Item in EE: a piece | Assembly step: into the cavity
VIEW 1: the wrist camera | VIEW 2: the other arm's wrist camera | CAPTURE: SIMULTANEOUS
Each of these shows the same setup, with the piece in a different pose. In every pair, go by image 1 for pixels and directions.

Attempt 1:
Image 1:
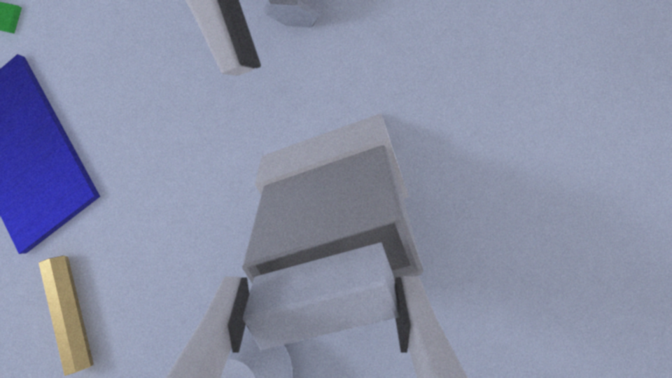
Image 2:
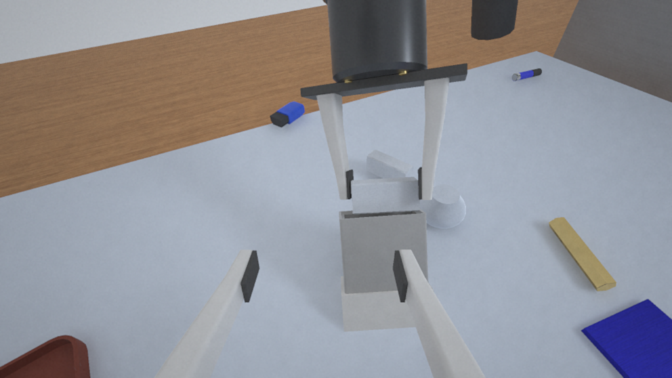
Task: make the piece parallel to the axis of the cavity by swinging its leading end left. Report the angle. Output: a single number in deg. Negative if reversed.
3
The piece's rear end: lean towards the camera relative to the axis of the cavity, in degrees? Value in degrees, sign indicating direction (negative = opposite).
5
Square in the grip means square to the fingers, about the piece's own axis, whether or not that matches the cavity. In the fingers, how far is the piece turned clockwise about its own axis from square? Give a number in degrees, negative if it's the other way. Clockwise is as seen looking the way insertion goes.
-19
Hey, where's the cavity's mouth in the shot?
(333, 269)

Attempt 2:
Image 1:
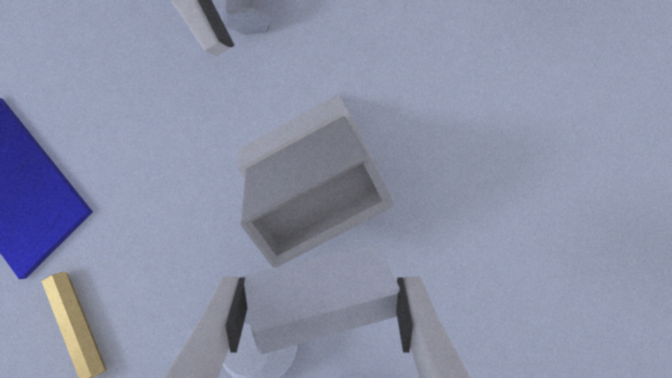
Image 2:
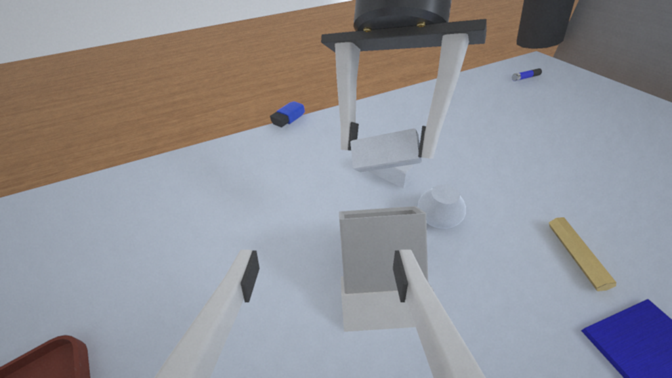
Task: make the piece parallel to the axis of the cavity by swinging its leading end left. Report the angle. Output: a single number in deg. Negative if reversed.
-5
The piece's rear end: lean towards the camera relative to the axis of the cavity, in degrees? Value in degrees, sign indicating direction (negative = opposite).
-14
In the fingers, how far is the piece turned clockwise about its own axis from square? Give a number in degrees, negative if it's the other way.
-3
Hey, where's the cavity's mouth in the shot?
(318, 213)

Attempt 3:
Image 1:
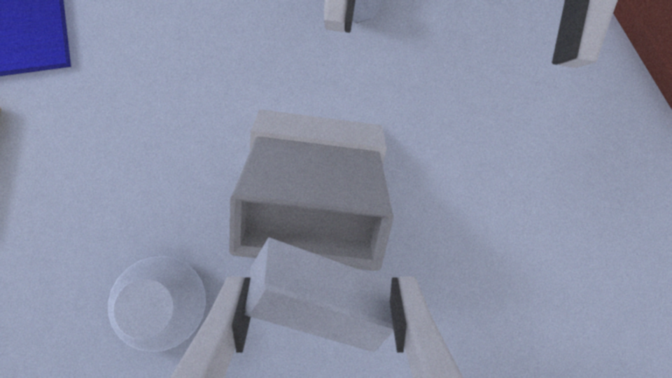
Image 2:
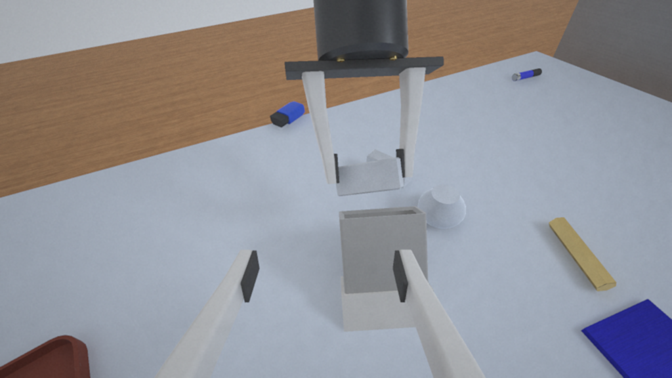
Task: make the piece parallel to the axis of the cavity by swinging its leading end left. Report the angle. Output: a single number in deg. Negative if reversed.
-4
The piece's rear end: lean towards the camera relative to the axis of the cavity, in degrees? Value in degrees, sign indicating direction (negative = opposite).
-4
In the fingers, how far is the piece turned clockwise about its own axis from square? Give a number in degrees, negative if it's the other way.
29
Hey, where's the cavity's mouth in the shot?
(309, 234)

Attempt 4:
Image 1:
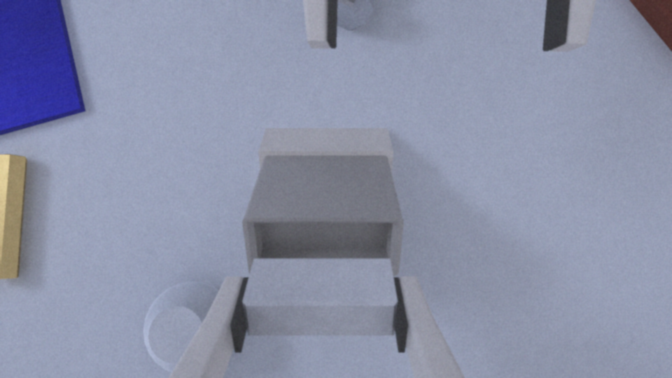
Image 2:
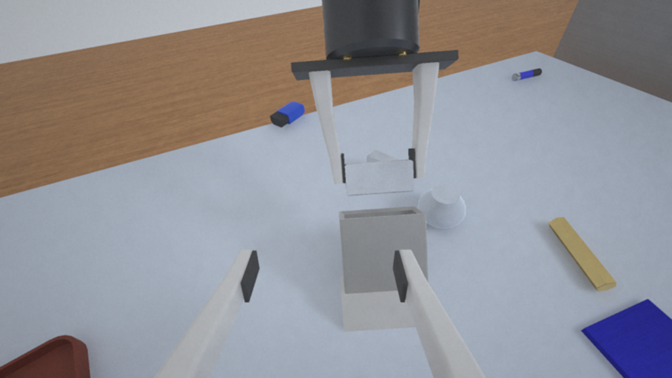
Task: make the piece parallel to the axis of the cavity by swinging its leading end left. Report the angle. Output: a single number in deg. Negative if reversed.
0
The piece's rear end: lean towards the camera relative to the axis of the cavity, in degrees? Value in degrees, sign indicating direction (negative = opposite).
0
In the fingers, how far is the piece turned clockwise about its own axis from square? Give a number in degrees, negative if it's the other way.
0
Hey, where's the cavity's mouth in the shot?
(323, 248)
